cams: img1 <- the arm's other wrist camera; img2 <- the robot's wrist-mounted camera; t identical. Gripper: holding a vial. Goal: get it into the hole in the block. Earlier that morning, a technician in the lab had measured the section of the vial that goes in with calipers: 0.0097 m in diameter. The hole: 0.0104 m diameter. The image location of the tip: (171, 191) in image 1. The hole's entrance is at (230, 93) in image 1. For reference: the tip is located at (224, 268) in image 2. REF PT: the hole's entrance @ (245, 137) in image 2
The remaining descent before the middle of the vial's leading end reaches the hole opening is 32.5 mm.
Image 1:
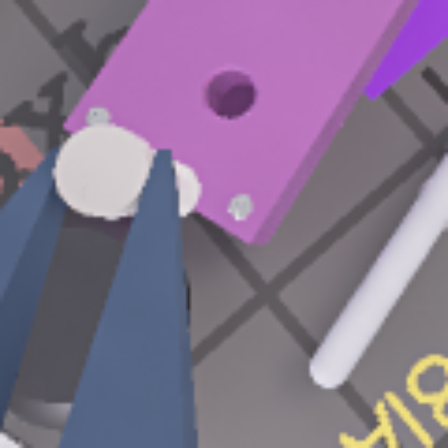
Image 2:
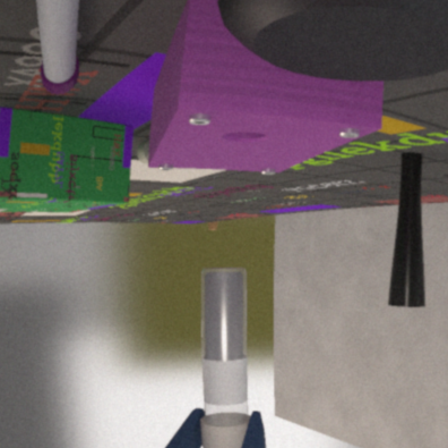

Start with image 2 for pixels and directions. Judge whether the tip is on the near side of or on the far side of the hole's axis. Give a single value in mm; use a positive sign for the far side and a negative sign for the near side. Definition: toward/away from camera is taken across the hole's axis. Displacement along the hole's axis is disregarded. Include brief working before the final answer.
Image 2: tip at (224, 268), hole at (245, 137)
Image 1: tip at (171, 191), hole at (230, 93)
Let g be the gap along the axis, d the offset away from image 2's camera, and s the offset to the right in image 2
s ≈ -3.9 mm
In image 2 it looks 27.1 mm out along the axis: 0.98 g + 0.21 d = 27.1
In image 1 it looks 18.4 mm across the axis (down is positive): -0.9 d + 0.43 s = 18.4
Solving: g = 32.4 mm, d = -22.3 mm
Answer: -22.3

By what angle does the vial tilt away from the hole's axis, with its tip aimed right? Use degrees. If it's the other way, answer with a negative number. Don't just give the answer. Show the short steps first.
Tip at (224, 268)
30 mm back along its center line: (226, 408)
If it were straight, that would be at (226, 408)
The difference has a component of 0.2 px right
At about 4.54 px/mm, that's 0.2 / 4.54 = 0.0 mm
Its rear end leans asin(0.0 / 30) = 0° that way
Answer: 0
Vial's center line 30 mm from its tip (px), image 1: (120, 175)
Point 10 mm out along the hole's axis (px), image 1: (221, 84)
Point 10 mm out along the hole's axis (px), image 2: (243, 176)
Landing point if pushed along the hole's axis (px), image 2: (230, 115)
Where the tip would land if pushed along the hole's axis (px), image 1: (209, 201)
